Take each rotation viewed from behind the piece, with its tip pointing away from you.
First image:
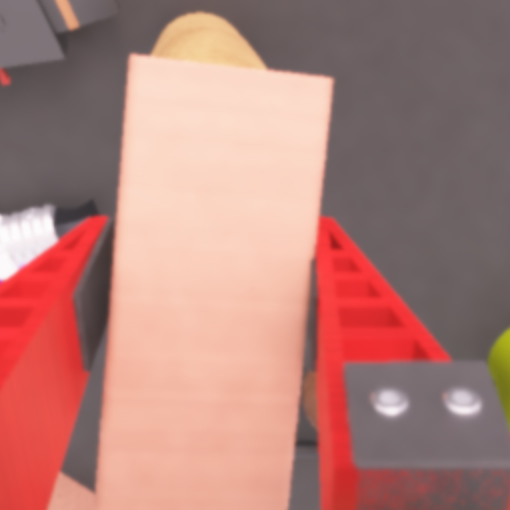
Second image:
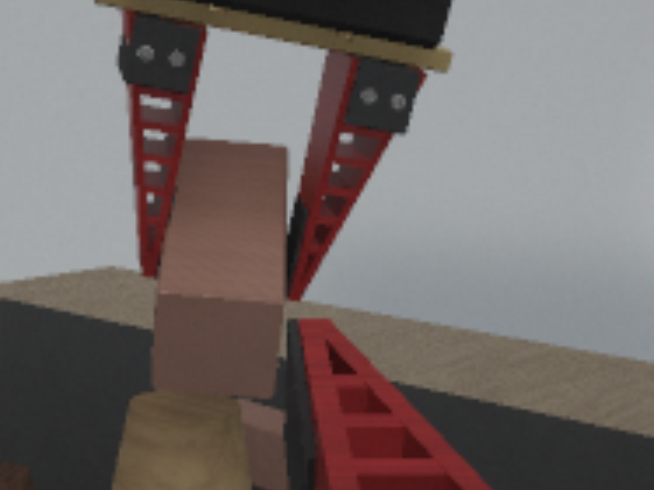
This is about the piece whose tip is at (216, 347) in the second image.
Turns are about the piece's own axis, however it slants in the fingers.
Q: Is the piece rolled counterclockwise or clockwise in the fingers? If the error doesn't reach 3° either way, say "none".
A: Clockwise
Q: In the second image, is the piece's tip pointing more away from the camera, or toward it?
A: Toward
